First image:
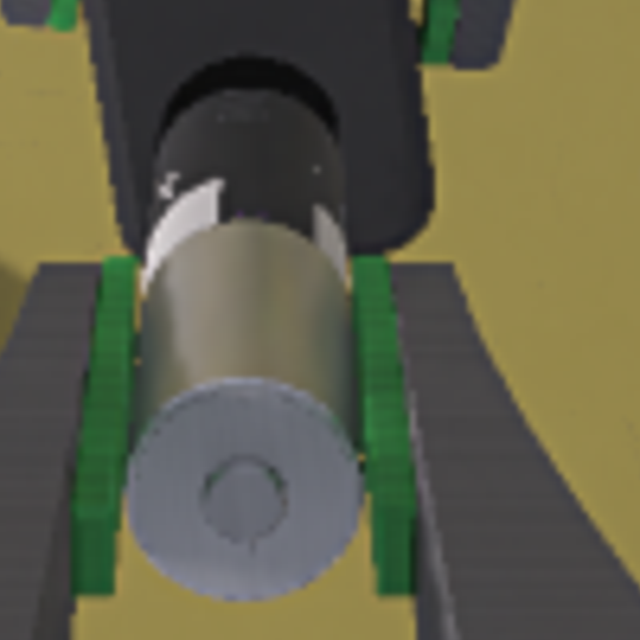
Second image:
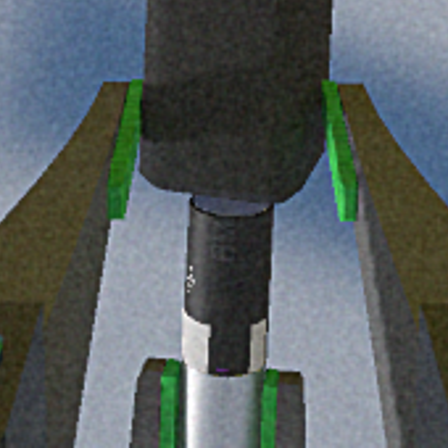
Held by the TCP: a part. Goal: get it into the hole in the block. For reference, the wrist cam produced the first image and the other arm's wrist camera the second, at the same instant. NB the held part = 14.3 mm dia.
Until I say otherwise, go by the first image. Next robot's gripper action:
It's lined up and straight, so slide it straight in.
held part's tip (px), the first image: (248, 174)
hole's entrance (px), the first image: (250, 143)
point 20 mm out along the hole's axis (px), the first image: (248, 245)
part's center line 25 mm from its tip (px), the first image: (246, 313)
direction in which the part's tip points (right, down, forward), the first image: [0.00, -0.19, 0.98]
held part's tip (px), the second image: (231, 200)
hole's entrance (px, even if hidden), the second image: (234, 162)
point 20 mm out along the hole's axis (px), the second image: (228, 280)
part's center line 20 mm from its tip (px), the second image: (226, 318)
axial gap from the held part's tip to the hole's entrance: 6.5 mm
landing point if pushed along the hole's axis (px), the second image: (233, 162)
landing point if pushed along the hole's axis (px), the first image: (249, 144)
